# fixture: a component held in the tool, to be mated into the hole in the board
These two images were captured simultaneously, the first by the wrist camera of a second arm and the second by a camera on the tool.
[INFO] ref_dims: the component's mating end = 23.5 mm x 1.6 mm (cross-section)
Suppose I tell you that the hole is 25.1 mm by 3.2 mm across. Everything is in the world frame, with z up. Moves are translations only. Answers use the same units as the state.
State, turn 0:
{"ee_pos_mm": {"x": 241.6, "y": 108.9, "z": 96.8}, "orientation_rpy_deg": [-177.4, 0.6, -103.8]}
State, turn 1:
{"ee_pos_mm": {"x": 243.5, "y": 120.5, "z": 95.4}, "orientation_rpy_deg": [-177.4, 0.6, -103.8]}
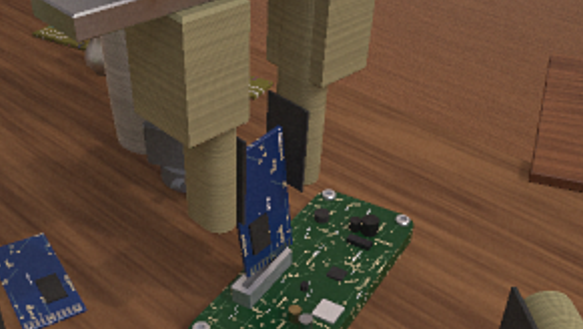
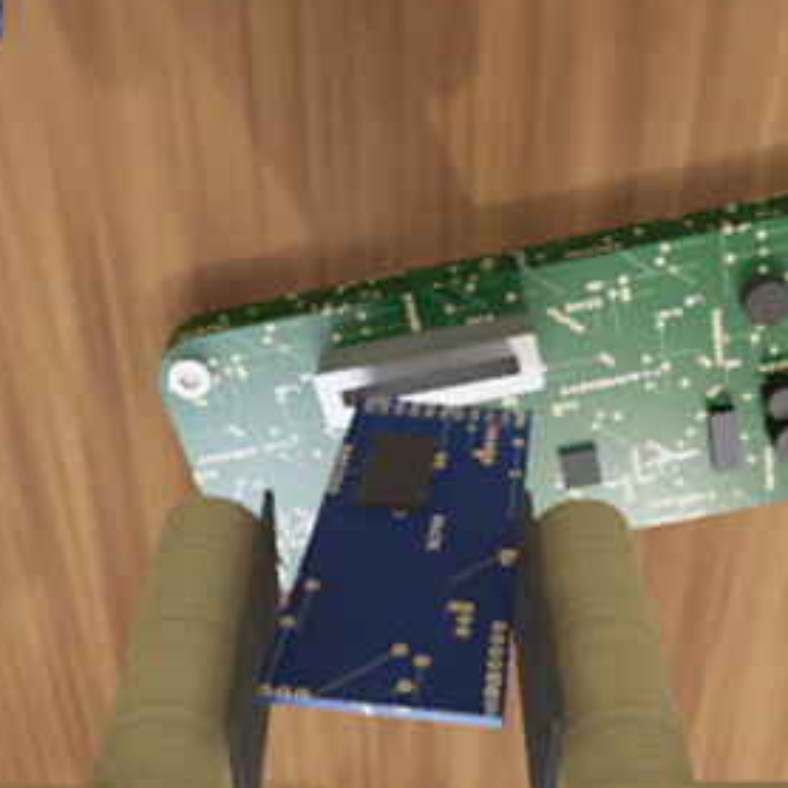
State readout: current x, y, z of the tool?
{"x": 243.5, "y": 120.5, "z": 95.4}
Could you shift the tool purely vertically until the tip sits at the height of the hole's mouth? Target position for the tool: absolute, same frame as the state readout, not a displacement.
{"x": 243.5, "y": 120.5, "z": 91.8}
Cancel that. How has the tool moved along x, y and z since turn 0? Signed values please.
{"x": 1.9, "y": 11.6, "z": -1.4}
